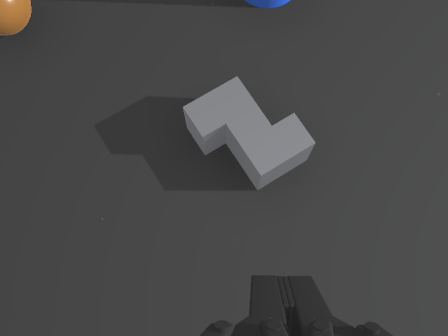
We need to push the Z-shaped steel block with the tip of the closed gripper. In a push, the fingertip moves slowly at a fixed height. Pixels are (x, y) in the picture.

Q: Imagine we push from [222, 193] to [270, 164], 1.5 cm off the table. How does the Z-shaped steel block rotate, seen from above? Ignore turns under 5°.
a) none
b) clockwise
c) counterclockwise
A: c
